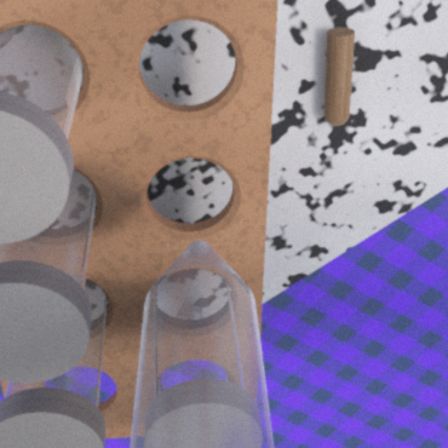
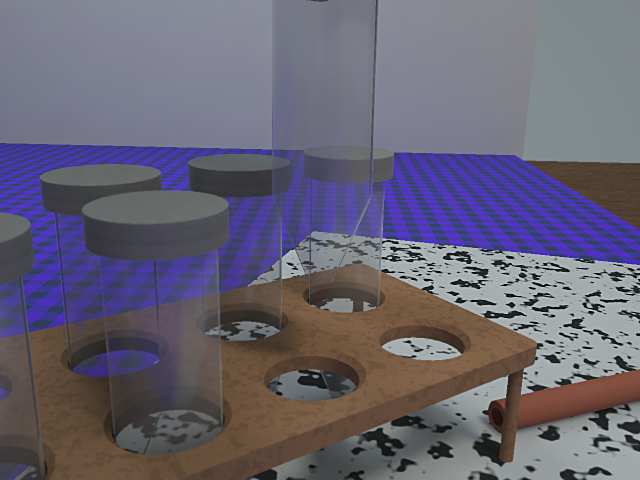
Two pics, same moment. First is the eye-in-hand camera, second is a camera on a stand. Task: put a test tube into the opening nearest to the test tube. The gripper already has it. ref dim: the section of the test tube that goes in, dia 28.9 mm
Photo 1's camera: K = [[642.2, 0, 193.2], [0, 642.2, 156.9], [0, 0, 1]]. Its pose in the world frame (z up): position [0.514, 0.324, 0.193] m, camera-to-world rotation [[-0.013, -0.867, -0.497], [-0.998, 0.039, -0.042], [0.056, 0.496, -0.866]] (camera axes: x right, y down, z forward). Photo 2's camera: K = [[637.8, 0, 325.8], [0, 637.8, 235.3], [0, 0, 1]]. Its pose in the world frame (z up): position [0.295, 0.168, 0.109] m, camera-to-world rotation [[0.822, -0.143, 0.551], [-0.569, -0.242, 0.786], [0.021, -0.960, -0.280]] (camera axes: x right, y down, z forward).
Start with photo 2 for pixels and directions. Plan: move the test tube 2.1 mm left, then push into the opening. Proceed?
No. Swing the test tube's rear end 4° to the near side, pivoting on its leading end. Then make that move, and slide it straight in.
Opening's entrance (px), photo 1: (190, 199)
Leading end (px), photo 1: (199, 250)
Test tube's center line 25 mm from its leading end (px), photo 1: (200, 307)
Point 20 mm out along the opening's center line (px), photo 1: (194, 235)
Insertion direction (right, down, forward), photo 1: [-0.06, -0.50, 0.87]
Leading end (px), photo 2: (320, 281)
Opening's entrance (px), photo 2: (311, 372)
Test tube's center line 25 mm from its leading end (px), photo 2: (321, 198)
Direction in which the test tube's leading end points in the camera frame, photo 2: [-0.02, 0.98, 0.22]
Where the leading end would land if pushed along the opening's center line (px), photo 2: (318, 371)
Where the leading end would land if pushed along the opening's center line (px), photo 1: (193, 194)
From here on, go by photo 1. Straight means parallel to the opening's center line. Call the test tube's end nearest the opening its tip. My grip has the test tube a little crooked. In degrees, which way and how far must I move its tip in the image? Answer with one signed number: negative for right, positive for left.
3°
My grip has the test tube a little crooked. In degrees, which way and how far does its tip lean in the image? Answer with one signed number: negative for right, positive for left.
-3°
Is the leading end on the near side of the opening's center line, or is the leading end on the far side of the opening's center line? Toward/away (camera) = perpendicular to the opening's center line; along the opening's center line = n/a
Near side
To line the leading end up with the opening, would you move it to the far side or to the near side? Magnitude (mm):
1.8 mm to the far side
